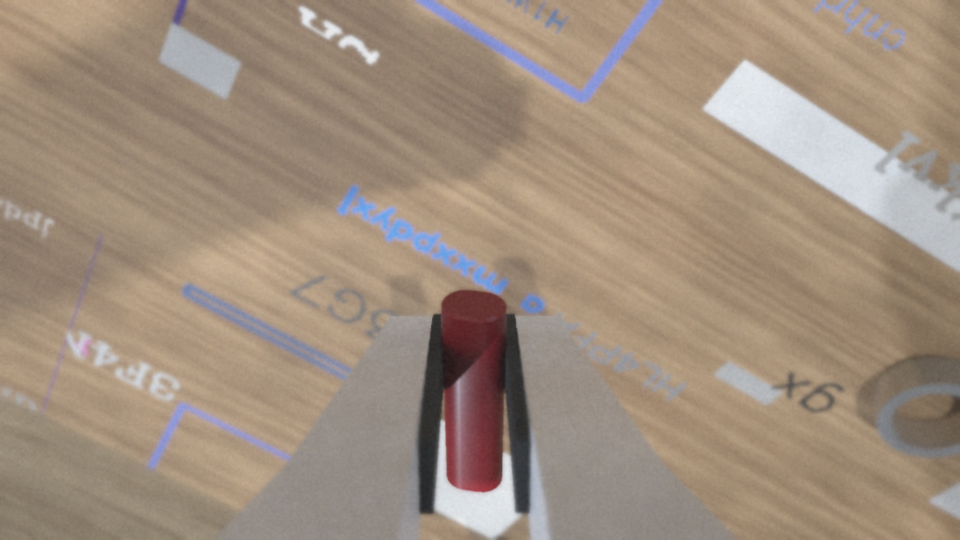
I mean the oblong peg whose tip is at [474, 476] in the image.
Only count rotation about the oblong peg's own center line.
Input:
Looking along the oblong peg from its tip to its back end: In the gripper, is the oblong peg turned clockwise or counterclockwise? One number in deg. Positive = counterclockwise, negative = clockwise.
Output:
12
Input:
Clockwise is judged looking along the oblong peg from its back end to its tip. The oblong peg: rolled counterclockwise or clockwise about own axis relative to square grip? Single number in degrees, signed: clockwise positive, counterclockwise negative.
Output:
12
